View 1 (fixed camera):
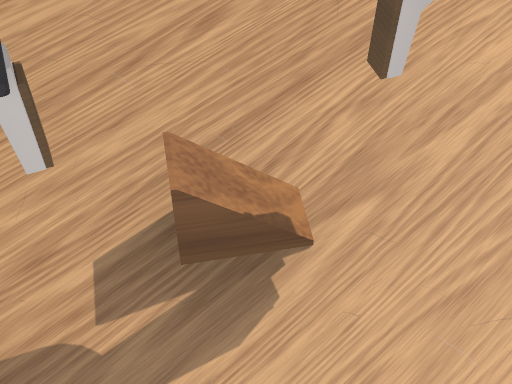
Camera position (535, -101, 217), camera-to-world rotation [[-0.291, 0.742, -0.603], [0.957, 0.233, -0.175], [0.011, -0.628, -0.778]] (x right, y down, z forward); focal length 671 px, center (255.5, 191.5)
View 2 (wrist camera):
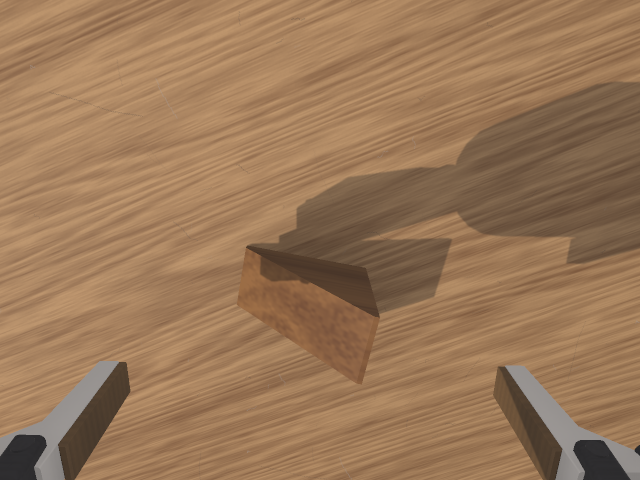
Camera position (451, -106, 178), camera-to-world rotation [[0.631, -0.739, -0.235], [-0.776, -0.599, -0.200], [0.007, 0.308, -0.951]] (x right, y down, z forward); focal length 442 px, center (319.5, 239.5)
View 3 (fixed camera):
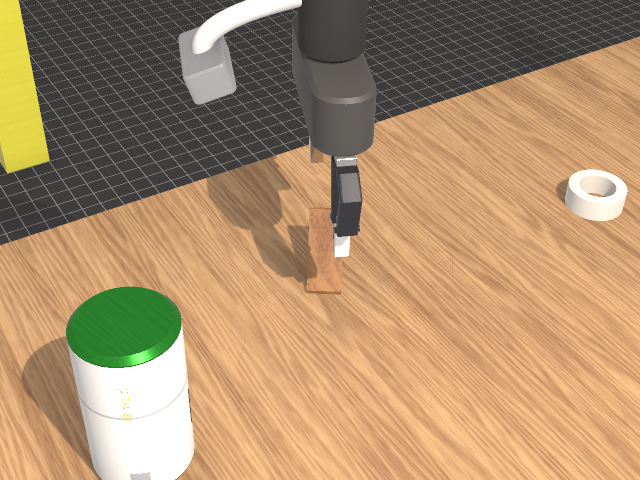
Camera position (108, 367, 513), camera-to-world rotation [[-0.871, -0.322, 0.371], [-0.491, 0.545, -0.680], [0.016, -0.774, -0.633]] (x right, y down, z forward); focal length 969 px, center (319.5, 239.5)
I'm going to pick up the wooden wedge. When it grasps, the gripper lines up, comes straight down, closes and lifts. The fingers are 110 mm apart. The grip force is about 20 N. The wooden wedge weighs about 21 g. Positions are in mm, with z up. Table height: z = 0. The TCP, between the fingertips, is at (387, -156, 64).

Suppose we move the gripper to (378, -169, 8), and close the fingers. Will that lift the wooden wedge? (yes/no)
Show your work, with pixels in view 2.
Open fingertips: (196, 328) and (451, 331)
Their height above the table: 8 mm
Way in: clear.
The fingers overlap it by 37 mm from their tips.
They meet a corner or a slope.
That's too steep for friction to hold.
Answer: no

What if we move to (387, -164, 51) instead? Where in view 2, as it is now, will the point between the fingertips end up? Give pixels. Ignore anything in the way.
(333, 367)

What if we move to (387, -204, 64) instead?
(429, 458)
